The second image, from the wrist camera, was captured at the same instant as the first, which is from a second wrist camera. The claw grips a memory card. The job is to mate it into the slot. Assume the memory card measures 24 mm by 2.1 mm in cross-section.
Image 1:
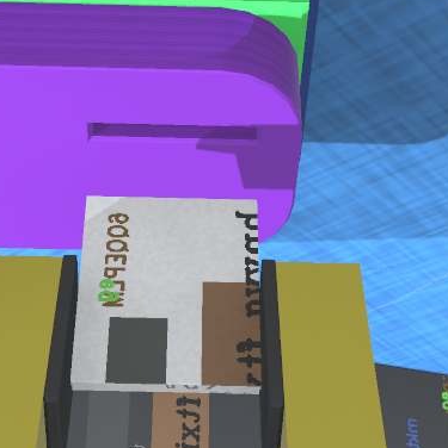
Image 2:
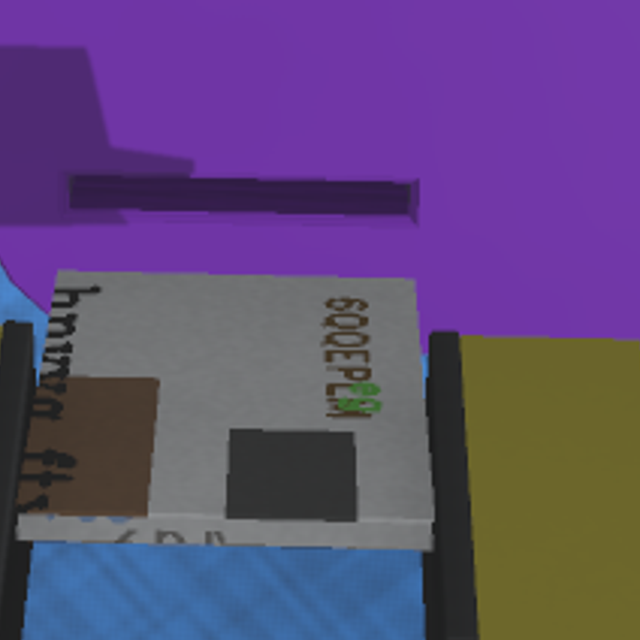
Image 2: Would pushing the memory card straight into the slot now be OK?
Yes. It's lined up and straight, so guide it straight in.
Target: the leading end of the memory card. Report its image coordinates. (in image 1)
[171, 201]
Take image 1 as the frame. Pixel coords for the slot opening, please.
[174, 134]
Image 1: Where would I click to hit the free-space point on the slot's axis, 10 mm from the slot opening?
[172, 183]
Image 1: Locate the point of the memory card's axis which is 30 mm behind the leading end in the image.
[166, 375]
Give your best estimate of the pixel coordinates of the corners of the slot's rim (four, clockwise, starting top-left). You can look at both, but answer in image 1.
[91, 125], [257, 129], [256, 142], [92, 138]
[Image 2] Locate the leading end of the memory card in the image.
[235, 287]
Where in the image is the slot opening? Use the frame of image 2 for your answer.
[239, 199]
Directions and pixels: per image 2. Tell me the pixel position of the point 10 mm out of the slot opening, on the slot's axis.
[236, 258]
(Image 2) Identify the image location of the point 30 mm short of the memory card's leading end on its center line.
[225, 514]
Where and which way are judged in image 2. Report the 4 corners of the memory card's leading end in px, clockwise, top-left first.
[57, 269], [414, 277], [413, 305], [58, 297]
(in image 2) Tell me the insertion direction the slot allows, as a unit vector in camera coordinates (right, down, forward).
[0.01, -0.47, 0.88]
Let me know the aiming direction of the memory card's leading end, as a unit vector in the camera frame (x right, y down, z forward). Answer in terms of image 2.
[0.01, -0.47, 0.88]
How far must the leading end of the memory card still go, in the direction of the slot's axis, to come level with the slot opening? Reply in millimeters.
13.9 mm
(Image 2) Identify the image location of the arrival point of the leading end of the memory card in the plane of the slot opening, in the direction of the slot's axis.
[239, 202]
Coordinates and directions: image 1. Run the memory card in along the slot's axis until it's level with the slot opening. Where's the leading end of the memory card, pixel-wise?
[174, 133]
